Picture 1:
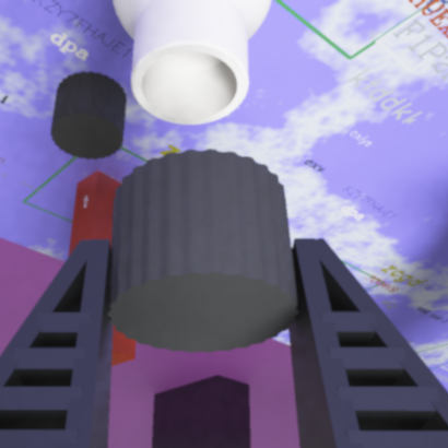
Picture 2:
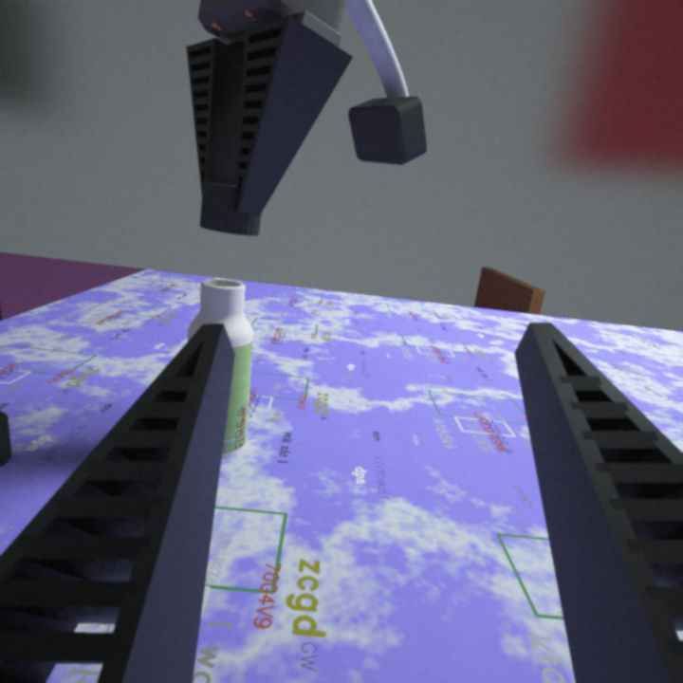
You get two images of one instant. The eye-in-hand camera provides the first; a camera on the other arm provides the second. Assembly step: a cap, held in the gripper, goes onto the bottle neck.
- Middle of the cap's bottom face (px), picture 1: (198, 204)

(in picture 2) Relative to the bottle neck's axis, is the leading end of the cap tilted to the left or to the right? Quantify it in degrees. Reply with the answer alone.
Left, 3°

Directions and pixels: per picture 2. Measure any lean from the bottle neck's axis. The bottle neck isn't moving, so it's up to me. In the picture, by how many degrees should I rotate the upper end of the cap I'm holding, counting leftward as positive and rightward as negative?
3°
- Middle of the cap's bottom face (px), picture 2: (229, 230)
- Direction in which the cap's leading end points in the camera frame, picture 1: [0.01, -0.87, 0.49]

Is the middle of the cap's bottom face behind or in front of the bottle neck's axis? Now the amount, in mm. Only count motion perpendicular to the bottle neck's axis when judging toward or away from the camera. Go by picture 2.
In front, 2 mm
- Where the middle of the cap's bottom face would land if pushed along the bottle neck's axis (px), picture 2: (227, 284)
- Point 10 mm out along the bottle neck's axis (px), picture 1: (188, 124)
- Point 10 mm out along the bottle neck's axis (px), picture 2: (224, 266)
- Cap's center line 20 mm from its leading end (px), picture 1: (201, 299)
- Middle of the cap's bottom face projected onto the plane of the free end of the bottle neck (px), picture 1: (200, 83)

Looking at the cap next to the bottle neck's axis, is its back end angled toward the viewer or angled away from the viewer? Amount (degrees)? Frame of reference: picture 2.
Toward, 1°
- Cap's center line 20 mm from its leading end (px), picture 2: (233, 193)
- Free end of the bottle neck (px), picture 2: (223, 283)
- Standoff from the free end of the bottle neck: 30 mm
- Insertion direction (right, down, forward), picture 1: [0.04, -0.89, 0.46]
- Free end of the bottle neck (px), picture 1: (189, 87)
